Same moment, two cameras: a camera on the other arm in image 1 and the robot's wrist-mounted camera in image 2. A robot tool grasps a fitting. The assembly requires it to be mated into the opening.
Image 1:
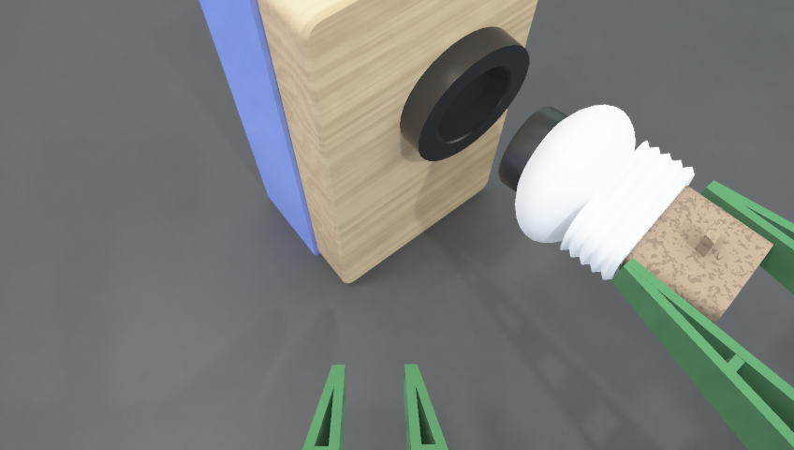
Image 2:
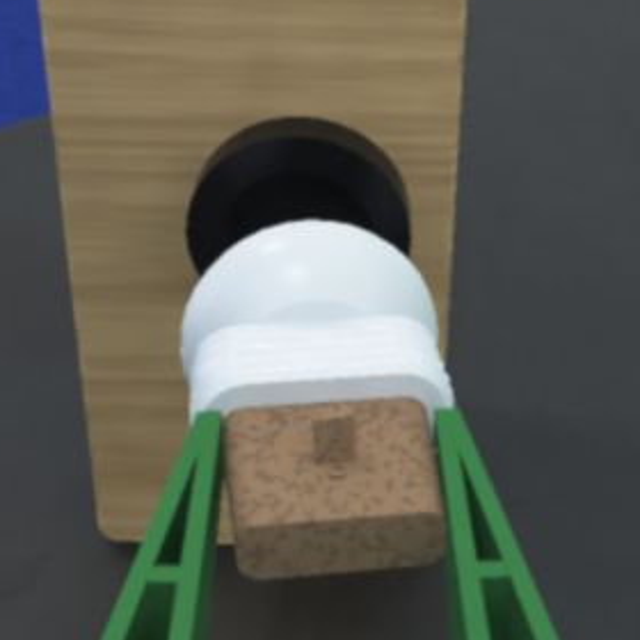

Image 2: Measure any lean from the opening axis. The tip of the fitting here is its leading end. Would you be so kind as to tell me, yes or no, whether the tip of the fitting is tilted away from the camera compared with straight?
Yes
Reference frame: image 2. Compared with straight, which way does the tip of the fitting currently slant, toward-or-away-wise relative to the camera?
Away from the camera
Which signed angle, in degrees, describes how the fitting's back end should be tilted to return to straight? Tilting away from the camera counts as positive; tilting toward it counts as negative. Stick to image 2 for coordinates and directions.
+6°
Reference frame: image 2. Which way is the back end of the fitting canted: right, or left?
It's canted right.
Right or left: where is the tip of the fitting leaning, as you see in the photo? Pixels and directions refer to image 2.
left
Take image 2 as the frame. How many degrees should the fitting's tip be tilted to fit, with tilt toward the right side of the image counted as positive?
8°
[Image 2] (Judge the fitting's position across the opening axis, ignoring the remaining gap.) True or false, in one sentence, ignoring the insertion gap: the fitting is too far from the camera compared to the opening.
False, it is not too far from the camera.
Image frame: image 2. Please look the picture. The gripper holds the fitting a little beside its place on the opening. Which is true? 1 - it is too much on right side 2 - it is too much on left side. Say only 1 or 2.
1
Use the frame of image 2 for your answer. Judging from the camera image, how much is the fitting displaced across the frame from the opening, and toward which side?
1.7 mm toward the right
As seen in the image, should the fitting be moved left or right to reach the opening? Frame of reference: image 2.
Left
